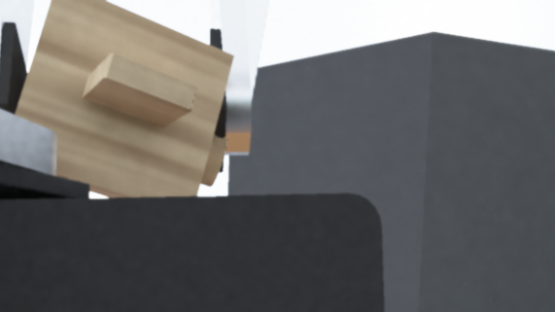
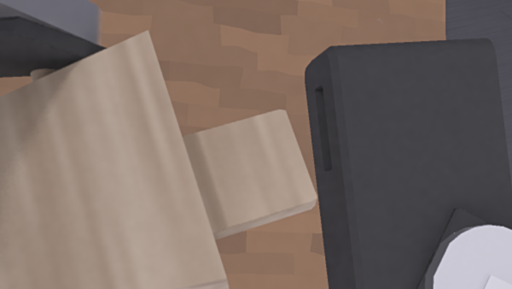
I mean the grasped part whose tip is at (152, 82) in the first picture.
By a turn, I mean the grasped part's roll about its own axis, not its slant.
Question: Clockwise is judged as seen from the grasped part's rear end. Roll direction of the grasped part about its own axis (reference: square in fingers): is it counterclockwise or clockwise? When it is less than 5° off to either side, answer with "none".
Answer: Counterclockwise
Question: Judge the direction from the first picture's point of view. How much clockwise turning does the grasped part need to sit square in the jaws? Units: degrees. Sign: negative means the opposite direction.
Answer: -17
